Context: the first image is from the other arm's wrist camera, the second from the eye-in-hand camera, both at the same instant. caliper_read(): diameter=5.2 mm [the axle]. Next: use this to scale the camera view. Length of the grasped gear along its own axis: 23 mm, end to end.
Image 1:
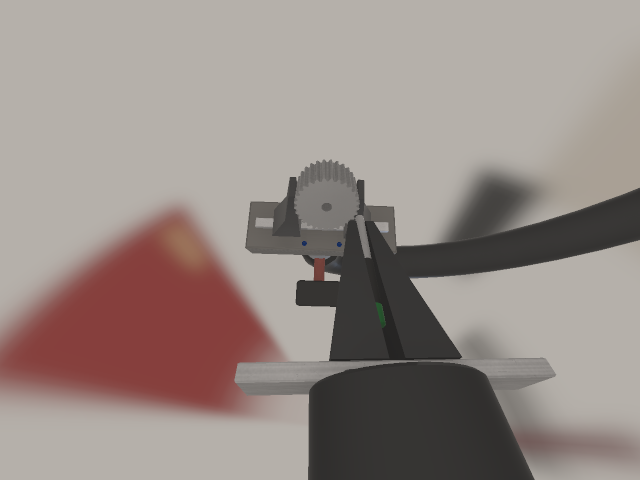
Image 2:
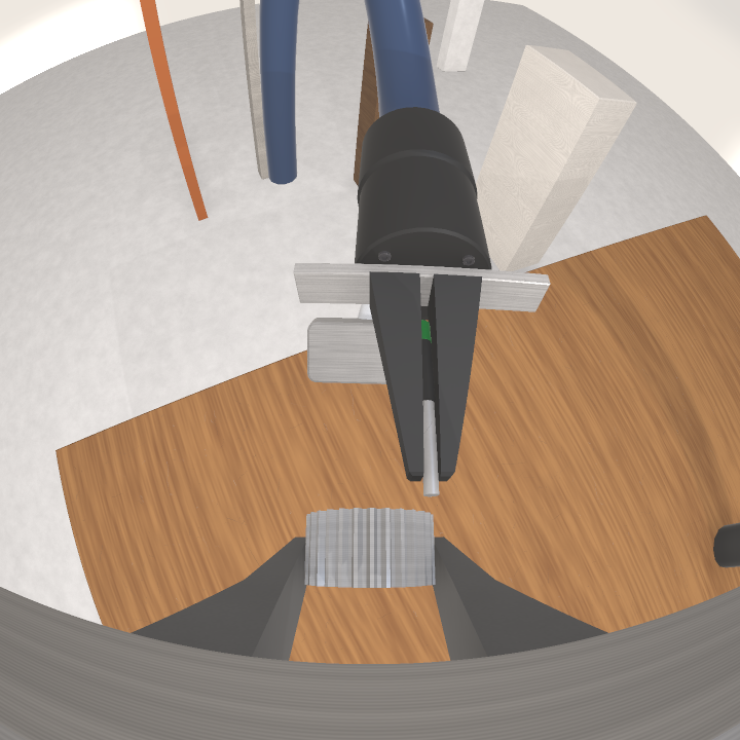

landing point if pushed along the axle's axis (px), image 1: x=326, y=214
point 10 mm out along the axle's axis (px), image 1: x=357, y=207
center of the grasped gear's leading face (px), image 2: x=369, y=517
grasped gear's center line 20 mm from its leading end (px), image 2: x=369, y=577
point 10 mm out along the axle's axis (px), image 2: x=432, y=524
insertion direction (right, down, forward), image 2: [0.00, -0.88, 0.48]
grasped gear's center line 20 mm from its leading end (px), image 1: x=326, y=189
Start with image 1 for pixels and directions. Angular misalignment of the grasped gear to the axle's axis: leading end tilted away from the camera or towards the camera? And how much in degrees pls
0°
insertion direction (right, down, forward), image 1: [0.00, 0.72, -0.70]
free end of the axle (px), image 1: x=359, y=218
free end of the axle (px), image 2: x=431, y=495
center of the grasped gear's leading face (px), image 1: x=326, y=207
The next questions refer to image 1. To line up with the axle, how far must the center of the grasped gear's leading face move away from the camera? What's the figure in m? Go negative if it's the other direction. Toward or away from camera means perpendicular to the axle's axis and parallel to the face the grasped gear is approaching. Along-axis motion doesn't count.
0.0057
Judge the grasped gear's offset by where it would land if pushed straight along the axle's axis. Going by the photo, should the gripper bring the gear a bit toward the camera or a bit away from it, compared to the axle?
A bit away from the camera, 5.7 mm.
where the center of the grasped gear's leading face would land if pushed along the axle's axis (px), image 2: x=369, y=497
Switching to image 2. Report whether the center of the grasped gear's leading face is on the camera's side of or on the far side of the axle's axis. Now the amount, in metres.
far side, 0.0005 m
